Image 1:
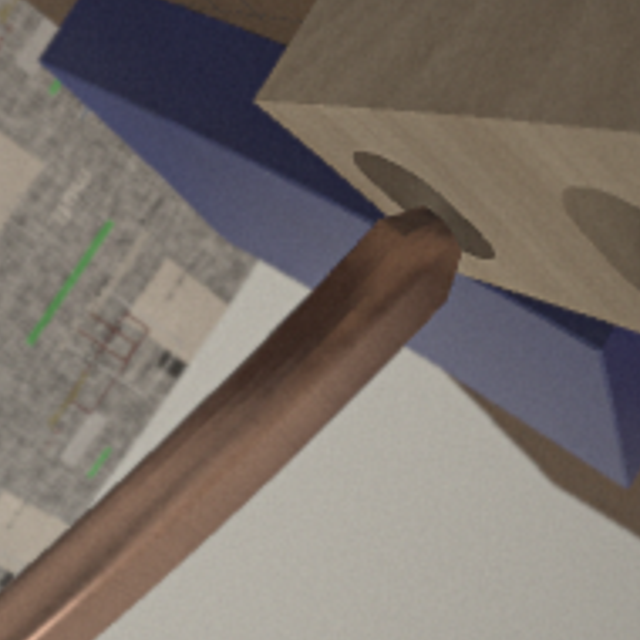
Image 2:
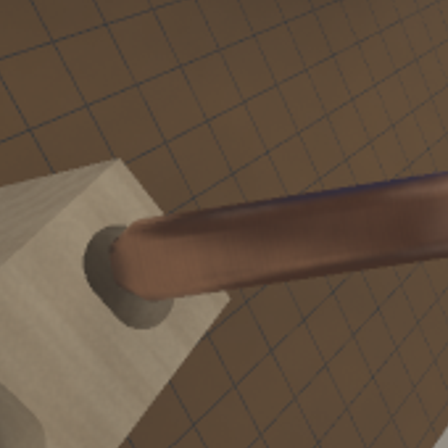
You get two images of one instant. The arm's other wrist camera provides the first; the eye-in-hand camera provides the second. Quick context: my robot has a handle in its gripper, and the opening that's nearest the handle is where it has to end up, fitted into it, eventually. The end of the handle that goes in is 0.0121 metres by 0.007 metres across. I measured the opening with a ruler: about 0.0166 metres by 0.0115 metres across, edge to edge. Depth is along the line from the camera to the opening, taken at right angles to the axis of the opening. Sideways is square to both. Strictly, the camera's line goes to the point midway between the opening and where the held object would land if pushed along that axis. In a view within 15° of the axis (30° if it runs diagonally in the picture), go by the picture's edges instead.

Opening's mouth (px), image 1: [424, 206]
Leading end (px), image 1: [442, 230]
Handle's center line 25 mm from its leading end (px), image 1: [250, 428]
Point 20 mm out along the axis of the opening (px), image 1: [304, 394]
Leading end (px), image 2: [121, 264]
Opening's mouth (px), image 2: [131, 277]
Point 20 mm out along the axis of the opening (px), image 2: [245, 254]
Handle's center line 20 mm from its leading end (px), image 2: [255, 243]
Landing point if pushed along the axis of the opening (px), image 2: [117, 264]
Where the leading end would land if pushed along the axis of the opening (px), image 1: [445, 224]

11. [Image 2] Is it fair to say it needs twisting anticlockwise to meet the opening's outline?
Yes

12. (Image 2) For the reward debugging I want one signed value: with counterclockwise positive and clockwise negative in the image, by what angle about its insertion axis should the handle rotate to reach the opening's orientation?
27.6°

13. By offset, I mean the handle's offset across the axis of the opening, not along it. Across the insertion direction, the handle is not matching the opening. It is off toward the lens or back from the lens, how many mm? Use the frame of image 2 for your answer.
Toward the lens, 1.8 mm.

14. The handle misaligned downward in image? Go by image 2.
No

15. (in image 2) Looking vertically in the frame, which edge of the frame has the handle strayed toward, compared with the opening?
The top edge

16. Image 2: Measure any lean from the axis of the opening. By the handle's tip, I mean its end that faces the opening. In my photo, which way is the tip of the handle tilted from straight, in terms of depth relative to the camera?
Toward the camera

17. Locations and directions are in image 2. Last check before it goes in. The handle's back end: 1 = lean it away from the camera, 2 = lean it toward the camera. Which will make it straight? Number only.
2

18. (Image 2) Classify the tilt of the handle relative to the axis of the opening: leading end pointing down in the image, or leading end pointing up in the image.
Up

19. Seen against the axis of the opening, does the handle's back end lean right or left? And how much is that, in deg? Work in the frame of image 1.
11.1 degrees left

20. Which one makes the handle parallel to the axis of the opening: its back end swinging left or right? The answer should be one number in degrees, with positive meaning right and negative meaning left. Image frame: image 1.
+11.1

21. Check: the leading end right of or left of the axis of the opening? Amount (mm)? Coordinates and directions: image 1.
2.5 mm right
